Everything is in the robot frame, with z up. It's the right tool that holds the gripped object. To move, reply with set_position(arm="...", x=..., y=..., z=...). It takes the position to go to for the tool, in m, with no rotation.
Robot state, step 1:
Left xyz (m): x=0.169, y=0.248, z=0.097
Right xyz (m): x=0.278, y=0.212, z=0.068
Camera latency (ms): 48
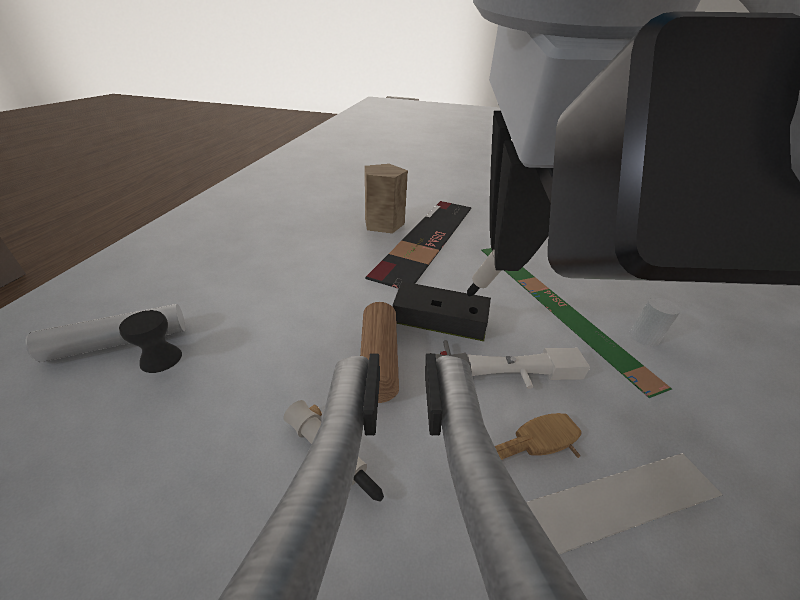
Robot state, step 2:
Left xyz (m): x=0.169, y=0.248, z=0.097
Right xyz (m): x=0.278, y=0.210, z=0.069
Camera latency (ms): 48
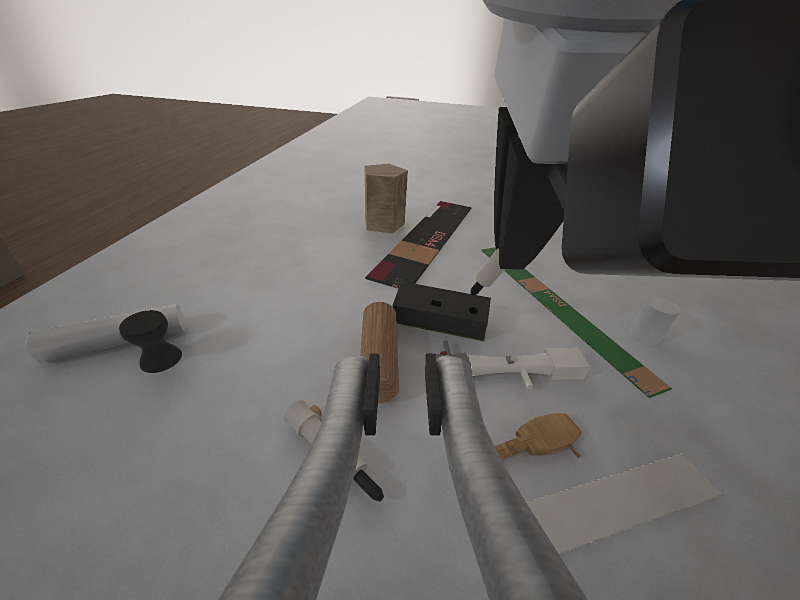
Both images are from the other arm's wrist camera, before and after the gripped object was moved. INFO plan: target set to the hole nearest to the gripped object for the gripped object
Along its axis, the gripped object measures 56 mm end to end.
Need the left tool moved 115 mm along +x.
set_position(arm="left", x=0.284, y=0.248, z=0.097)
